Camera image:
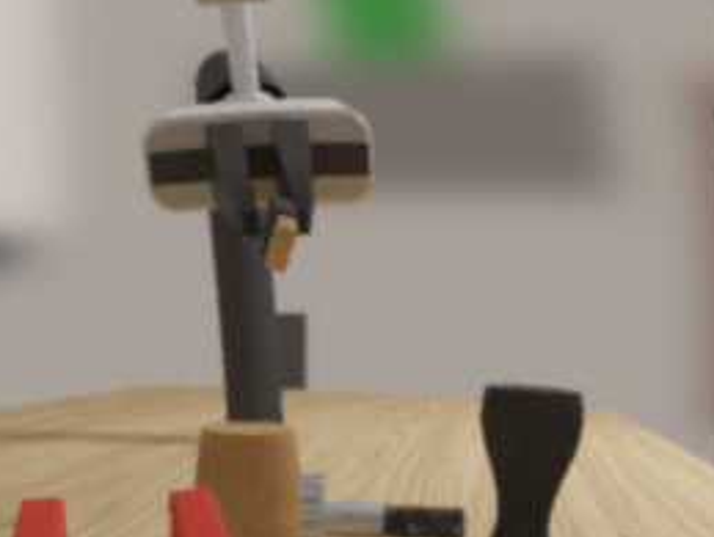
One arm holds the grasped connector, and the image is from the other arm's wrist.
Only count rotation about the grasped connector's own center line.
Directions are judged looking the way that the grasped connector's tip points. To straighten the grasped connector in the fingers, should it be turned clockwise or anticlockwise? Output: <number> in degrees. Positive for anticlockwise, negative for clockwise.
-19

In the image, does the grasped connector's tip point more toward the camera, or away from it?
Toward

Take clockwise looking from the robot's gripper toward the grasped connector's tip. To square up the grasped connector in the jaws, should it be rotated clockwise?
Yes

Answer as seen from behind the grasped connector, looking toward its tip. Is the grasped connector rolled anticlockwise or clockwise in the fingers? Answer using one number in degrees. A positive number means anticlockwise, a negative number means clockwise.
19
